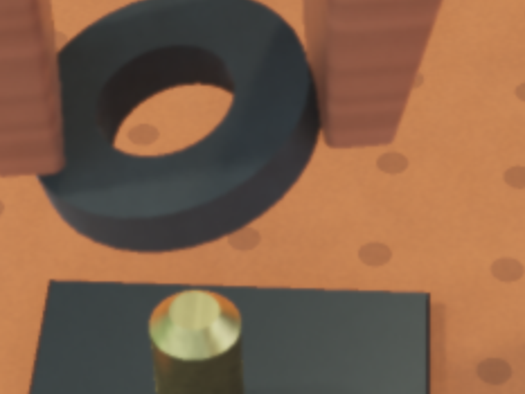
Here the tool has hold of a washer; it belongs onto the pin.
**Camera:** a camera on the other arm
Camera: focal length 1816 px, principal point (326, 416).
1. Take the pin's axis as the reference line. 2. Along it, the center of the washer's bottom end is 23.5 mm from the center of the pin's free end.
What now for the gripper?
Swing the washer's tail end 13° right and 5° farther from the camera, pivoting on its bottom. Move the washer 1 mm farther from the camera. Then push it straight on.
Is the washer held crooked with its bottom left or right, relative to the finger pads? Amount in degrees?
13° right
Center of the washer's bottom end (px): (181, 138)
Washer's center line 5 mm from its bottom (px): (164, 99)
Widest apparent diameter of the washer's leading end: 290 px
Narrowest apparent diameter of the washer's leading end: 210 px
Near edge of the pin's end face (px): (195, 329)
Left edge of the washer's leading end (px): (43, 170)
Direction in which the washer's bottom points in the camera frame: [0.22, 0.52, 0.82]
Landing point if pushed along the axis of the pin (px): (195, 320)
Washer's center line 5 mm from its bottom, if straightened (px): (177, 93)
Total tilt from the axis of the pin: 14°
